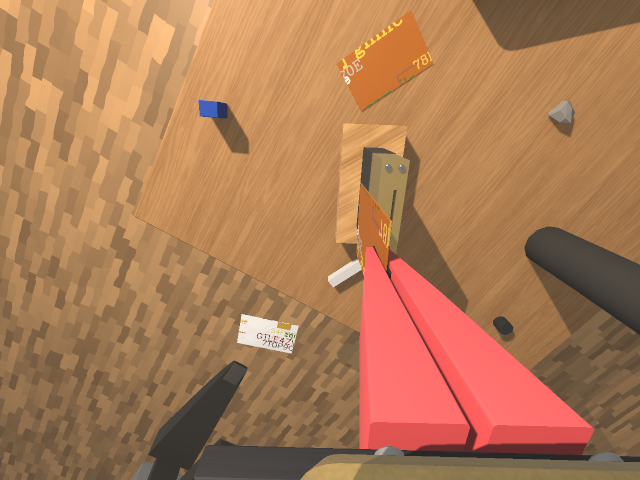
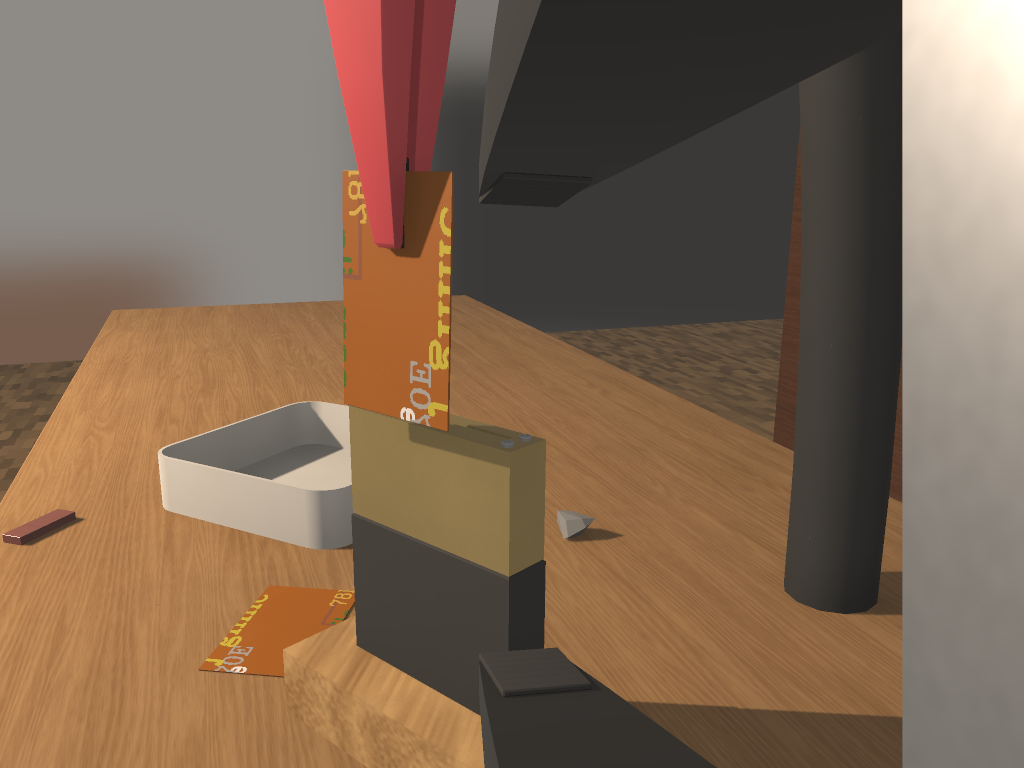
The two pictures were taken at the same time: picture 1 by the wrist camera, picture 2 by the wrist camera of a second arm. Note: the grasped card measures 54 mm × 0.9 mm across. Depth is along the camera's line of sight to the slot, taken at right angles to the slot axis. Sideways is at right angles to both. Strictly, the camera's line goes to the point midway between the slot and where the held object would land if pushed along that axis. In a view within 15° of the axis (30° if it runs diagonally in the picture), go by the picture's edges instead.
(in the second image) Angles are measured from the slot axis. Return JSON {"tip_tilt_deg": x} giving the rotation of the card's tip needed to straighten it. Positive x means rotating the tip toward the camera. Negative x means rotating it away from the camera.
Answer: {"tip_tilt_deg": -2}

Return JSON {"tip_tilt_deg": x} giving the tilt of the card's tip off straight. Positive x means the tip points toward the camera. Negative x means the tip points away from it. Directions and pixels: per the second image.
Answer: {"tip_tilt_deg": 2}

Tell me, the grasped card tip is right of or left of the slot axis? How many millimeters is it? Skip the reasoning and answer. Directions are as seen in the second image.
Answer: 23 mm left

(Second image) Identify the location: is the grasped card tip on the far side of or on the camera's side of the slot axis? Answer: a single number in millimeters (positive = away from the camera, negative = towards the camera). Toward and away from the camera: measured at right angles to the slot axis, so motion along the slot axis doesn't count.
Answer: -13

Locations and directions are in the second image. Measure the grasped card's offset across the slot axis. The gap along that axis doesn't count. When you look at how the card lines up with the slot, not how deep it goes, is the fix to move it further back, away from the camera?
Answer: Yes

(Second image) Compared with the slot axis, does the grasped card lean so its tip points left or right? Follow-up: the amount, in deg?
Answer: 2° left

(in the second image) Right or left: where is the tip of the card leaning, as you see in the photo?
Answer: left
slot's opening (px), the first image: [390, 225]
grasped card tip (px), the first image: [358, 219]
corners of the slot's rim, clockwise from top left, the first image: [393, 190], [396, 190], [387, 257], [384, 257]
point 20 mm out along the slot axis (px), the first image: [396, 234]
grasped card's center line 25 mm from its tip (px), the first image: [364, 231]
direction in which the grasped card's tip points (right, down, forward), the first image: [-0.02, -0.37, 0.93]
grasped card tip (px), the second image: [393, 416]
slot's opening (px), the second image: [455, 423]
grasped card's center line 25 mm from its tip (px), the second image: [394, 348]
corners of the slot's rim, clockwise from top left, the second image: [404, 410], [409, 409], [511, 437], [507, 438]
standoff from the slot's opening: 7 mm
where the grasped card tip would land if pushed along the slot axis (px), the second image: [394, 434]
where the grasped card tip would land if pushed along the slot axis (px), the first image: [357, 217]

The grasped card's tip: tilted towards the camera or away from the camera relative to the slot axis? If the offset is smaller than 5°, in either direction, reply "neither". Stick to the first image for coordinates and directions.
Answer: neither

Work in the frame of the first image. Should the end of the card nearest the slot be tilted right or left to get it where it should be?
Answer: right

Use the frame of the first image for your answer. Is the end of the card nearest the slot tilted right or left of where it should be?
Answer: left
